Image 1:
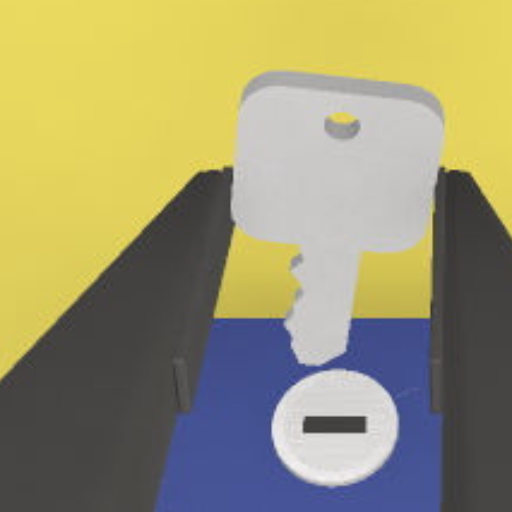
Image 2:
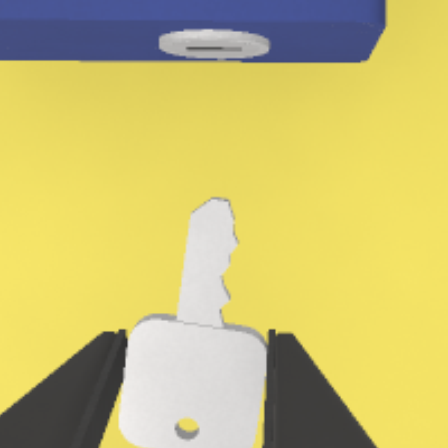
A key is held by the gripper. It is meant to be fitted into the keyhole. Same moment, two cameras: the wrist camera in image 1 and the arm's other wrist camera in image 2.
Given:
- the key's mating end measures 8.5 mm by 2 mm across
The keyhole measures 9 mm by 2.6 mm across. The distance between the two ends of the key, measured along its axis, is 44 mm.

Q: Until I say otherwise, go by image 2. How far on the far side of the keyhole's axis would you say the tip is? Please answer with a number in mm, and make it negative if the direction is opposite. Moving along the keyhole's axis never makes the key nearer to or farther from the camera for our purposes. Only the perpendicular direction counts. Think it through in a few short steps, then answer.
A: Image 2: tip at (220, 199), keyhole at (214, 48)
Image 1: tip at (310, 358), keyhole at (335, 424)
Let g be the gap along the axis, d the offset away from image 2's camera, and s the offset to the right in image 2
s ≈ 1.0 mm
In image 2 it looks 23.2 mm out along the axis: 0.98 g + 0.19 d = 23.2
In image 1 it looks 8.6 mm out along the axis: 0.48 g + 0.85 d + 0.22 s = 8.6
Solving: g = 24.4 mm, d = -3.9 mm
=> -3.9
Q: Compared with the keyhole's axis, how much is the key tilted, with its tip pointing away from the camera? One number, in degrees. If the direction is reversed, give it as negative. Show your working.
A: If it were straight, the key would be seen about 89° from end-on
It's seen about 102° from end-on
Its rear end leans 102 - 89 = 13° away from the camera, so its tip points towards the camera
=> -13
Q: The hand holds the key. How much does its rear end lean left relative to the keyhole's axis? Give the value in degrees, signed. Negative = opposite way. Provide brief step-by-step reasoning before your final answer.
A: Tip at (220, 199)
30 mm back along its center line: (195, 374)
If it were straight, that would be at (219, 388)
The difference has a component of 24.8 px left
At about 6.22 px/mm, that's 24.8 / 6.22 = 4.0 mm
Its rear end leans asin(4.0 / 30) = 8° that way, so its tip points right
=> 8
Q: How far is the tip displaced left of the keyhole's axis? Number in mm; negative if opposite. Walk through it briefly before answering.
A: Tip at (220, 199), keyhole at (214, 48)
Gap along the axis ≈ 24.4 mm
Pushed straight in, it lands at (220, 43)
Its miss has a component of 6.3 px right
Scale that way ≈ 6.29 px/mm
Offset = 6.3 / 6.29 = 1.0 mm
=> -1.0
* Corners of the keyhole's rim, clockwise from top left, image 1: (303, 416), (367, 416), (366, 432), (302, 432)
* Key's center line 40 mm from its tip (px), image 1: (343, 112)
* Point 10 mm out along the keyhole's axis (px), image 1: (330, 388)
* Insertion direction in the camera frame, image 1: [0.00, 0.66, 0.75]
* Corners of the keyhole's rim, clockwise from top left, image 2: (185, 47), (241, 47), (242, 50), (187, 50)
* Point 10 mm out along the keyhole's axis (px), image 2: (214, 110)
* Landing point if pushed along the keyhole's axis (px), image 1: (323, 449)
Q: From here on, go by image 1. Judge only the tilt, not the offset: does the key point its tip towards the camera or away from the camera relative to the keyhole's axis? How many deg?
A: Towards, 11°
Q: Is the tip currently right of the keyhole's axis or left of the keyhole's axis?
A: Left
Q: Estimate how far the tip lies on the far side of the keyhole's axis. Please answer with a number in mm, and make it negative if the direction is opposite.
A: -3.6
